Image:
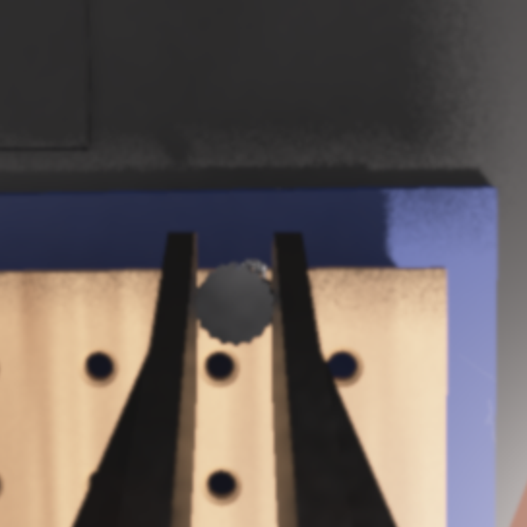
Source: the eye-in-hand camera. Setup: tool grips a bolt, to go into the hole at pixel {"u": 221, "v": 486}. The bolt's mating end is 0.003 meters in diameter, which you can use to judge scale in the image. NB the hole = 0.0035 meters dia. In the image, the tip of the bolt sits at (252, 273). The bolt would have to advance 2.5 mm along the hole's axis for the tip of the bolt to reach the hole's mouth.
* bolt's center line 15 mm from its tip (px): (241, 293)
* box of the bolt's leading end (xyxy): [238, 259, 266, 287]
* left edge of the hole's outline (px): (205, 485)
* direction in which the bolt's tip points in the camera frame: [0.16, -0.11, 0.98]
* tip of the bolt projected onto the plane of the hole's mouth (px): (253, 270)
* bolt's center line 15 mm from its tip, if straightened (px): (249, 296)

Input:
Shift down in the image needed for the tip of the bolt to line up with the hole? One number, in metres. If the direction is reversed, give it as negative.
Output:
0.0236

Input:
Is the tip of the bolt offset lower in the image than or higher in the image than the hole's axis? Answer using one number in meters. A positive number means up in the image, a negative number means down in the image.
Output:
0.0236

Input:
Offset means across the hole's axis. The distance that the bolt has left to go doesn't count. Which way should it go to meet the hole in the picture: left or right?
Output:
Left

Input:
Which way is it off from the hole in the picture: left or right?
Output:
Right

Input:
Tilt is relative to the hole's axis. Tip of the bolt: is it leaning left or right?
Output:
Right.

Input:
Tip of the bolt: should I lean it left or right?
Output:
Left.
